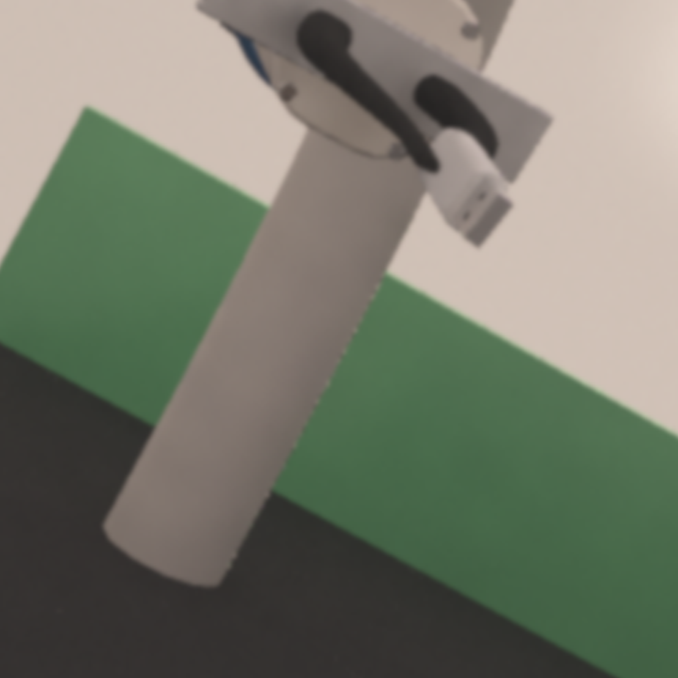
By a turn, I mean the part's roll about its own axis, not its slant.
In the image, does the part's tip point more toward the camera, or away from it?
toward
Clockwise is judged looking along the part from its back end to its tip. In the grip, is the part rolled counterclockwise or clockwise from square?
counterclockwise
